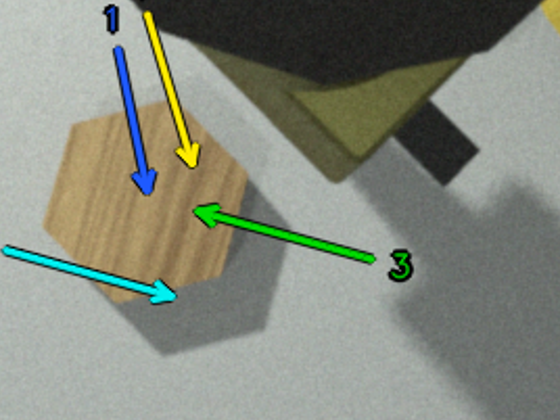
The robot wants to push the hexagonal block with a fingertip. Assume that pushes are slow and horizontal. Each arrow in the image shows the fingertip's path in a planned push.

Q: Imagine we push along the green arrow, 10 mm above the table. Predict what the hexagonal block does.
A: It slides along with almost no turn.
